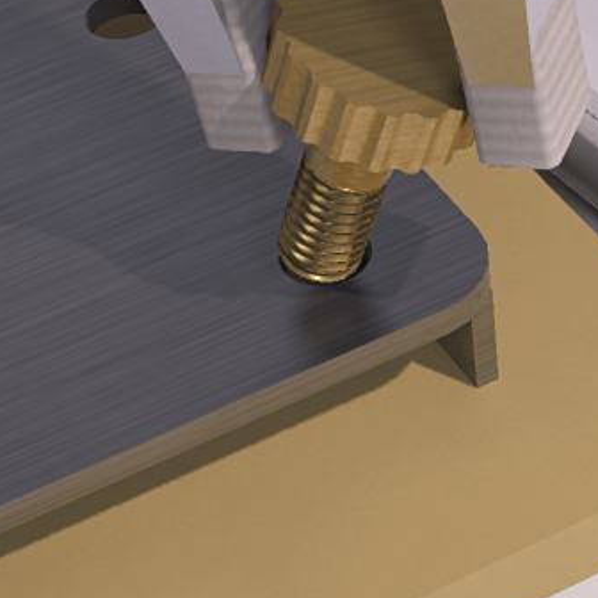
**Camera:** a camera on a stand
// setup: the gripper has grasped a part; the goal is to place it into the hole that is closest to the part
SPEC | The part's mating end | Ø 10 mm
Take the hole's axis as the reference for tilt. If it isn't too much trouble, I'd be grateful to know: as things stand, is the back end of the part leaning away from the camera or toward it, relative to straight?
Toward
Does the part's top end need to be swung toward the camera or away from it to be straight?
The top end needs to be swung away from the camera.
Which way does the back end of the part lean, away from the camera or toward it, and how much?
Toward the camera, 9 degrees.
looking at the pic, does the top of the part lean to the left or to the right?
right
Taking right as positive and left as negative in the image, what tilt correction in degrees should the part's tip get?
18°
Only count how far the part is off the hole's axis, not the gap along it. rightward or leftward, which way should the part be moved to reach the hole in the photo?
rightward
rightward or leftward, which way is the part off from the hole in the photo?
leftward
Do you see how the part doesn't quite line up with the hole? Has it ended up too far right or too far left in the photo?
It's ended up too far left.
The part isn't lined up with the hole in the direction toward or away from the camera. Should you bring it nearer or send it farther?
Farther
